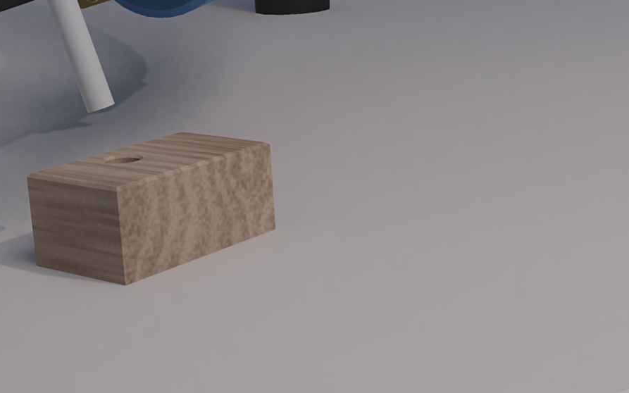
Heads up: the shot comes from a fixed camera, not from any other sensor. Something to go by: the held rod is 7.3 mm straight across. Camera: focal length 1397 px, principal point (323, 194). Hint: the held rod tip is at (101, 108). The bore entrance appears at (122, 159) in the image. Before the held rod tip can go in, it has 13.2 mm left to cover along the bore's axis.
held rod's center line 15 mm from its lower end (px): (81, 53)
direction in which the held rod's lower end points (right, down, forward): [0.32, 0.93, 0.17]
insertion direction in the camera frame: [0.05, 0.97, 0.25]
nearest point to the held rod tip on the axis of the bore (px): (117, 109)
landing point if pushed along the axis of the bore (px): (105, 157)
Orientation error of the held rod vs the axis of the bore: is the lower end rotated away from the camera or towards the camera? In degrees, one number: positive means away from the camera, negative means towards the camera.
-6
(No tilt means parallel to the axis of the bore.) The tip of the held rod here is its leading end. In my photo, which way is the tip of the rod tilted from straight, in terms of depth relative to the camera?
Toward the camera
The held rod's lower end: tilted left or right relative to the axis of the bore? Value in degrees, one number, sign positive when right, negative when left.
15
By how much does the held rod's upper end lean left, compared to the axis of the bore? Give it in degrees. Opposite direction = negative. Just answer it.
15
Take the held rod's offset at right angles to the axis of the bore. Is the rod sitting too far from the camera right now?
Yes
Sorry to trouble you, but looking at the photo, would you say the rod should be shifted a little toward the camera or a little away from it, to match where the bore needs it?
toward
